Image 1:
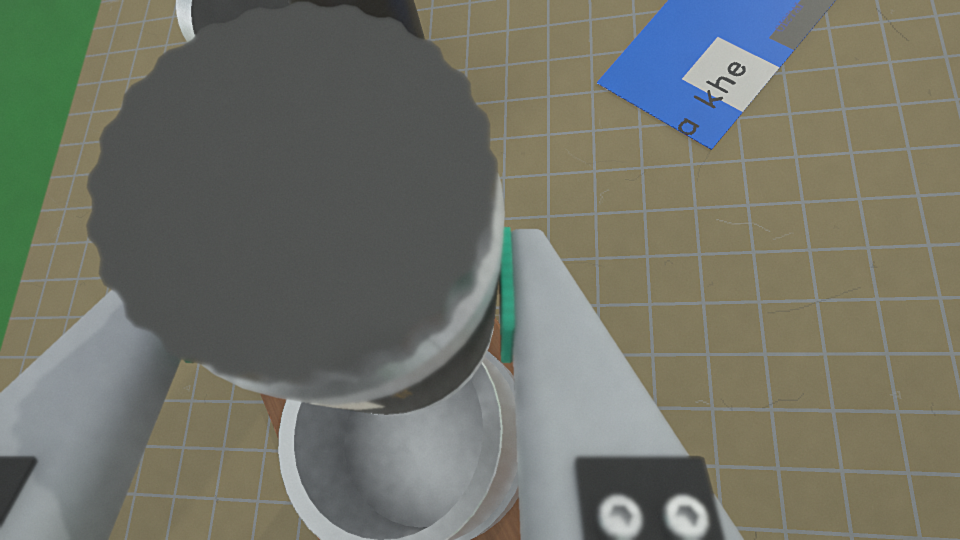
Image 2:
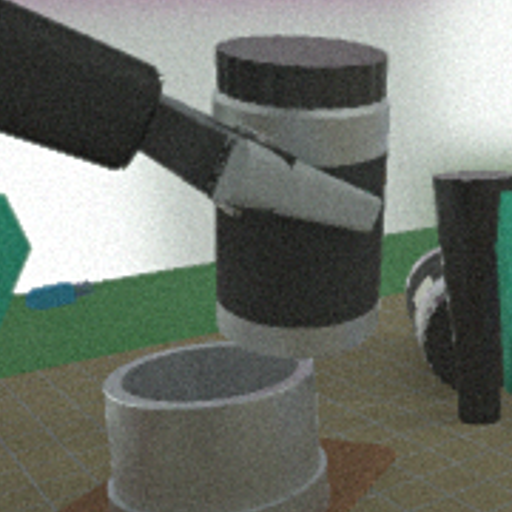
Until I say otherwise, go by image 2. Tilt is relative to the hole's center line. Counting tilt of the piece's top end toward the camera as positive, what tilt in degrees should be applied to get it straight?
-12°

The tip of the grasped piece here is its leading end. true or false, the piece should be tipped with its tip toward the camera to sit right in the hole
true

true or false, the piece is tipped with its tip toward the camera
false

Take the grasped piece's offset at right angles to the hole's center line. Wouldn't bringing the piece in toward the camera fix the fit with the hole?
Yes

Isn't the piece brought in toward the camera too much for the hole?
No

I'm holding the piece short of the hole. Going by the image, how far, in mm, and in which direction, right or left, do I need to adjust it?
29.2 mm, left

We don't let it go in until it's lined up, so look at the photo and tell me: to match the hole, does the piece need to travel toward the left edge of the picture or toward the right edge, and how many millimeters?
Toward the left edge, 29.2 mm

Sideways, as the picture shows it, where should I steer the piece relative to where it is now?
Further left

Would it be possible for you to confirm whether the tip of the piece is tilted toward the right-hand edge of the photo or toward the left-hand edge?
It is tilted toward the left-hand edge.

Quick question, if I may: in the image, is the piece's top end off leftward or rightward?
It is off 3° rightward.

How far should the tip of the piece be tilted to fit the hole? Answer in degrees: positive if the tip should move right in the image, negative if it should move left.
+3°
